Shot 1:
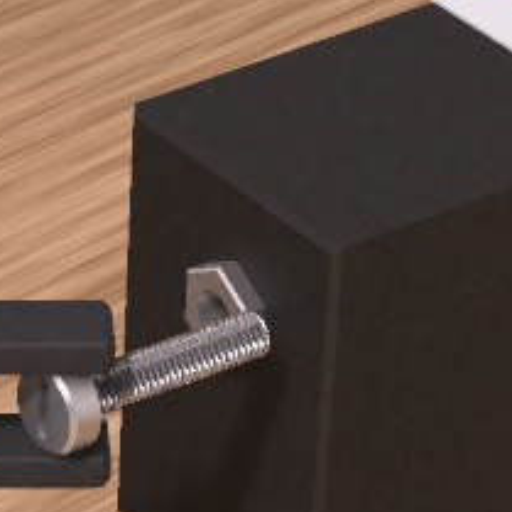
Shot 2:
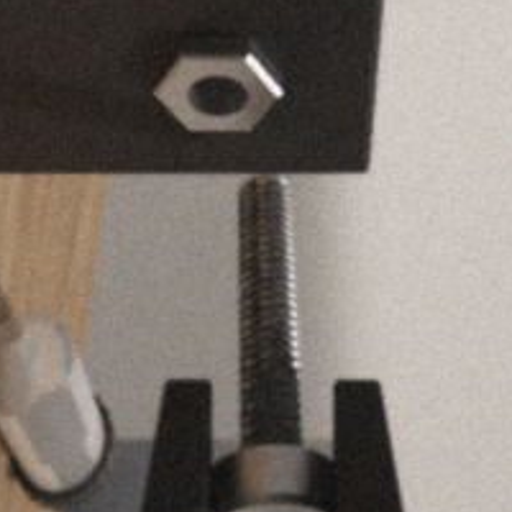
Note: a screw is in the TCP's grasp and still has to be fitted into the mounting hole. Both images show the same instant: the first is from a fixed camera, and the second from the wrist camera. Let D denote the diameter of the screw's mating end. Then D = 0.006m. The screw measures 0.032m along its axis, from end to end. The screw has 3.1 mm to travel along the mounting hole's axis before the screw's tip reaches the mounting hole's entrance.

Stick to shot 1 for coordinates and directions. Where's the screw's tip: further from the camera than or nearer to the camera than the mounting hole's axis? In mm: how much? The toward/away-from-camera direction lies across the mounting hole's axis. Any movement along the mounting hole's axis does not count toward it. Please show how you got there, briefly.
Shot 1: tip at [255, 333], mounting hole at [214, 316]
Shot 2: tip at [263, 188], mounting hole at [217, 96]
Let g be the gap along the axis, d the offset away from shot 1's camera, and s the offset downward in shot 1
s ≈ 3.6 mm
In shot 1 it looks -3.9 mm out along the axis: 0.85 g + 0.53 d = -3.9
In shot 2 it looks 9.7 mm out along the axis: 0.77 g - 0.47 d + 0.44 s = 9.7
Solving: g = 3.1 mm, d = -12.3 mm
So: nearer, 12.3 mm
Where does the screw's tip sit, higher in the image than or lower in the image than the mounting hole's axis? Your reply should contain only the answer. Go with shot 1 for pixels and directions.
lower
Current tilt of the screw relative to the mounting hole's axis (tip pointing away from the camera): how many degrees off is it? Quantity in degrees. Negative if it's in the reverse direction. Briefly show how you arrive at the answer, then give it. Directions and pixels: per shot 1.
If it were straight, the screw would be seen about 57° from end-on
It's seen about 55° from end-on
Its back end leans 57 - 55 = 2° nearer to the camera, so its tip points further from the camera
So: 2
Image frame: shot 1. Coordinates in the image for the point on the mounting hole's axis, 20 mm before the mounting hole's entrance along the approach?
[82, 365]
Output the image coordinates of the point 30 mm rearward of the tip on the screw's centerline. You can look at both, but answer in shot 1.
[57, 405]
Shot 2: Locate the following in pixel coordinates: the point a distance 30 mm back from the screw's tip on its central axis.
[272, 499]
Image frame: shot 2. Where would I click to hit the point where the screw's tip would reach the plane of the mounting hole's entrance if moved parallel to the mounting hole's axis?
[263, 164]
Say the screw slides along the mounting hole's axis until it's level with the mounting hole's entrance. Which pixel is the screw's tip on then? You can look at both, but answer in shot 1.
[275, 325]
